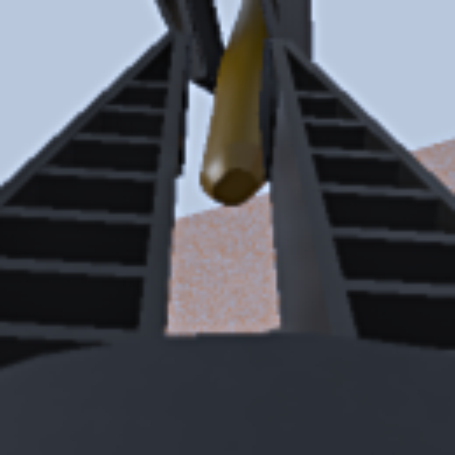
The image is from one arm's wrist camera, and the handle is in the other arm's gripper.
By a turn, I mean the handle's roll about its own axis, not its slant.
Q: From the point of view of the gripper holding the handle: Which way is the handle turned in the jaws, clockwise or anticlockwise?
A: clockwise
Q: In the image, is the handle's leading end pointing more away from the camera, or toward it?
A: toward
